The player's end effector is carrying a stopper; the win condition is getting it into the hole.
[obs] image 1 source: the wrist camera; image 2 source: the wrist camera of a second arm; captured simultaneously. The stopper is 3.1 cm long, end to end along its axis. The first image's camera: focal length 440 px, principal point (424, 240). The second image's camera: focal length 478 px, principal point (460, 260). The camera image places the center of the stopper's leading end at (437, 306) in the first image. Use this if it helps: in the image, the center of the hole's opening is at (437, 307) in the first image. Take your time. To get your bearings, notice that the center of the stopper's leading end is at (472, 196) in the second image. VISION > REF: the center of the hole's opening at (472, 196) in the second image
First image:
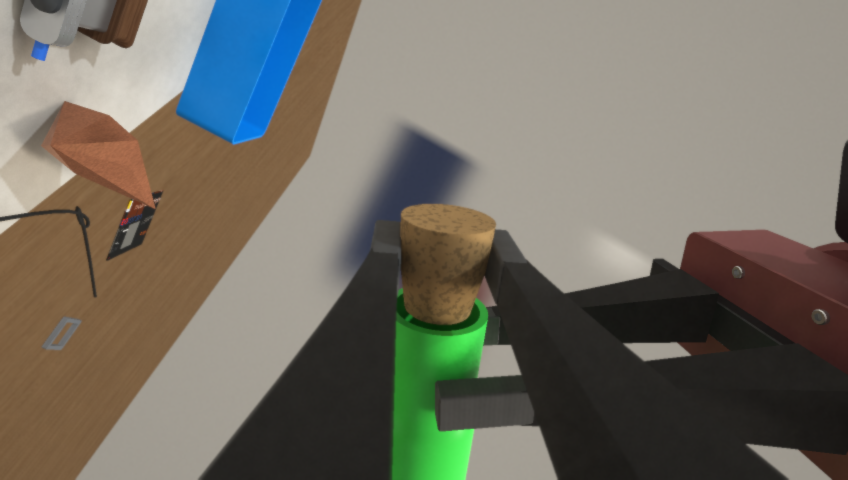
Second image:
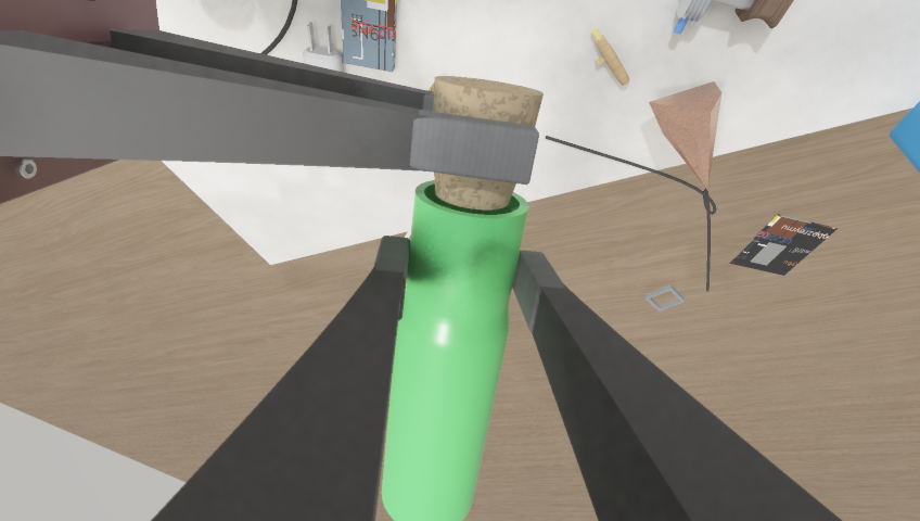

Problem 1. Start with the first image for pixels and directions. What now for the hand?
It's lined up and straight, so slide it straight in.
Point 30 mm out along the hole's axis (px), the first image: (448, 220)
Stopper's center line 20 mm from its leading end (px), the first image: (444, 250)
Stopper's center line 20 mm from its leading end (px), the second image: (482, 126)
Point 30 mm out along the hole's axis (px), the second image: (488, 88)
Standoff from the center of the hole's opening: 0.2 mm
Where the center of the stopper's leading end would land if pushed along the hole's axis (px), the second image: (472, 196)
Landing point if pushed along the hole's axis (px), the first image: (437, 307)
